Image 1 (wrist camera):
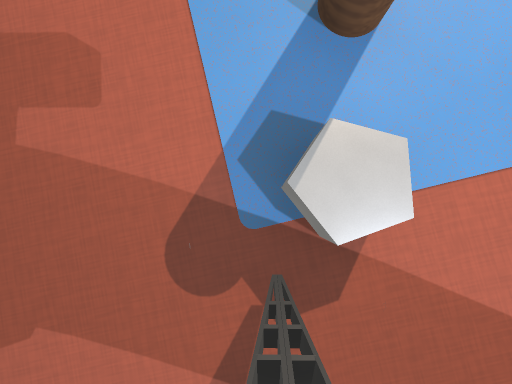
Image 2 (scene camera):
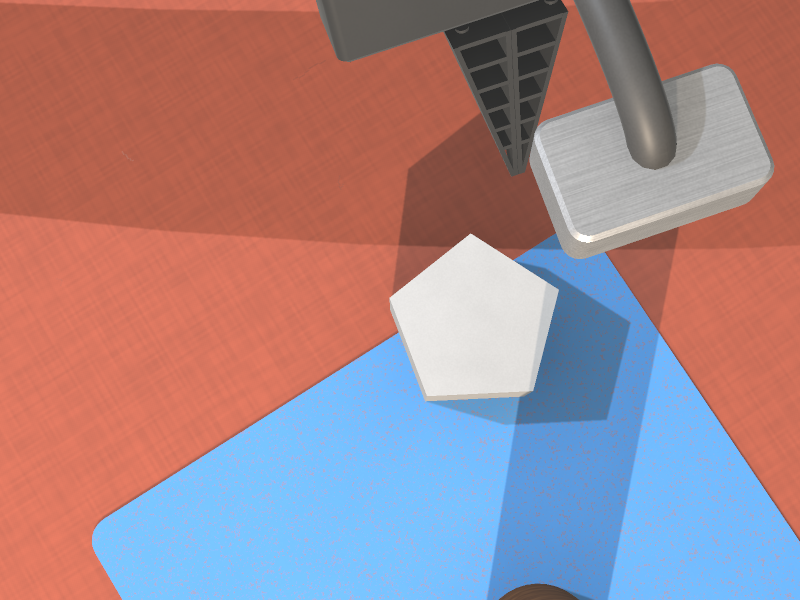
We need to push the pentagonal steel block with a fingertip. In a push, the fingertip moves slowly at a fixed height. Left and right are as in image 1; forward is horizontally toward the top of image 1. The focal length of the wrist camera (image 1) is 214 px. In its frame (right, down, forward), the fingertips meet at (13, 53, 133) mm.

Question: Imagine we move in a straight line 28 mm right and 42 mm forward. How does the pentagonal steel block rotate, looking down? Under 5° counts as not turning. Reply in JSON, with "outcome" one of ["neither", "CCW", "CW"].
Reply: {"outcome": "neither"}
